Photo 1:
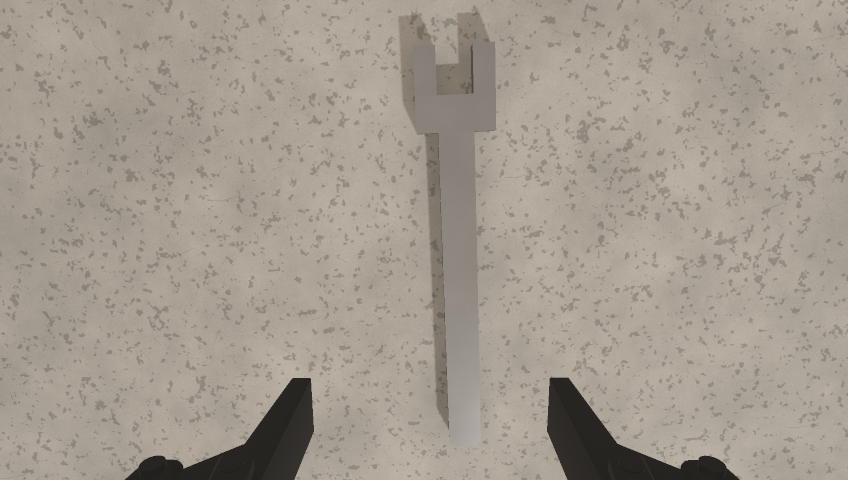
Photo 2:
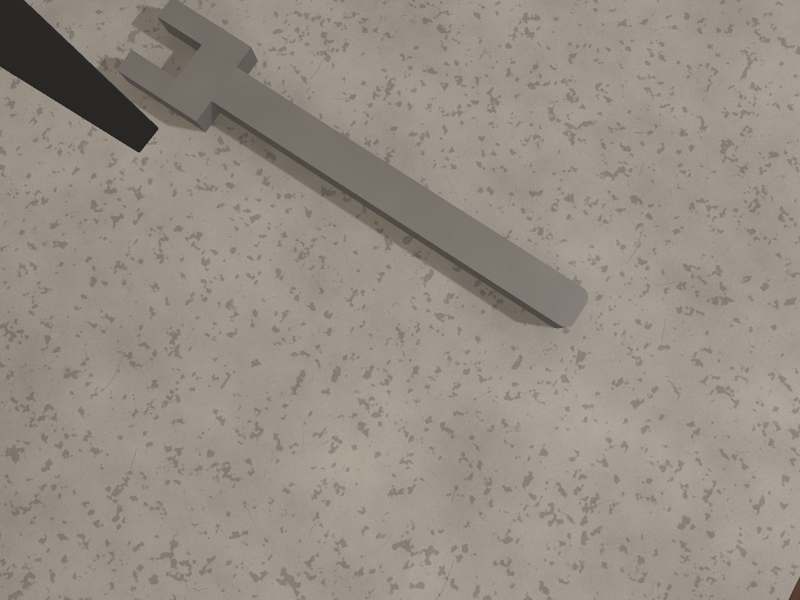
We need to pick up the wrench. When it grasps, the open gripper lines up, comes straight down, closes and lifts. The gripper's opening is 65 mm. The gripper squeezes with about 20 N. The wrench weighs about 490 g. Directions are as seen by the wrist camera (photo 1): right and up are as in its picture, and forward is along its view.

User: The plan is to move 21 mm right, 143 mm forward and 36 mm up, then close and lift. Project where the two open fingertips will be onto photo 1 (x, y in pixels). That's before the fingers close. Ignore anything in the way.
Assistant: [407, 256] and [519, 256]

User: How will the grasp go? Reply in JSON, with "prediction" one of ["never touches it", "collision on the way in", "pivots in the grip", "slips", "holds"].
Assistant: {"prediction": "holds"}

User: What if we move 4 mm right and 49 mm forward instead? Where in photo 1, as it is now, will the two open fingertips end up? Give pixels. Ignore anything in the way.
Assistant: [354, 359] and [524, 359]

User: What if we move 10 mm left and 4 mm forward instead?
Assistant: [281, 400] and [509, 400]

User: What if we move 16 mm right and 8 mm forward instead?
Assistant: [373, 395] and [596, 395]
